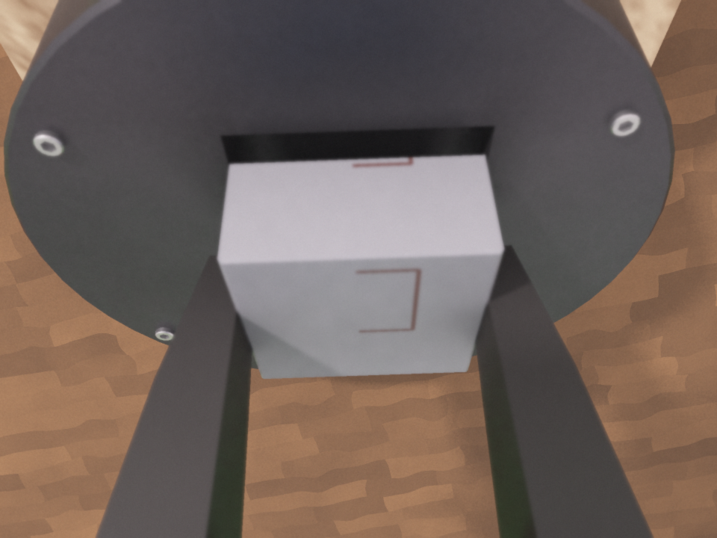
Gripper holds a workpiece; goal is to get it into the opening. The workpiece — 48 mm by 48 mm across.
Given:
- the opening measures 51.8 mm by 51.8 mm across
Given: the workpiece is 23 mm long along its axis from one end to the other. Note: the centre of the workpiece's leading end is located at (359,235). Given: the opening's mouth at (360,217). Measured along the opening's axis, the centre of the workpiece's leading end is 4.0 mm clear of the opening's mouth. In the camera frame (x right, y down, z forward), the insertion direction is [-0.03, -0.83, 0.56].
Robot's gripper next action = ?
It's lined up and straight, so guide it straight in.
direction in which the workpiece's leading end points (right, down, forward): [-0.03, -0.83, 0.56]
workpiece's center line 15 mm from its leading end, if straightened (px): (361,292)
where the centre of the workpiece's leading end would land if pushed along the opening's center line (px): (359,220)
